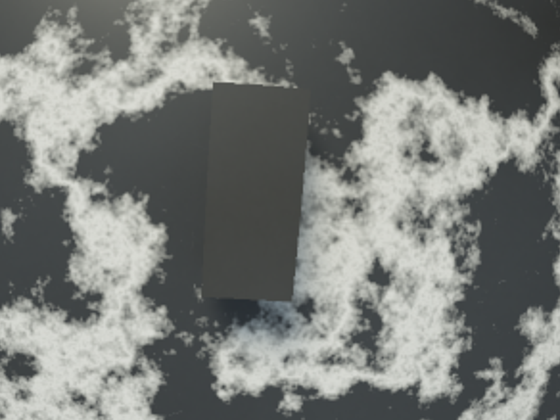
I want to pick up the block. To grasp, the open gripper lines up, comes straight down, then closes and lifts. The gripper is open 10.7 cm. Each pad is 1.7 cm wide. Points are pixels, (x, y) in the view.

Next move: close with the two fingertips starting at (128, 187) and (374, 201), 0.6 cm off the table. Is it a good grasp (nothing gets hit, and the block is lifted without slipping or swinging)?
Yes
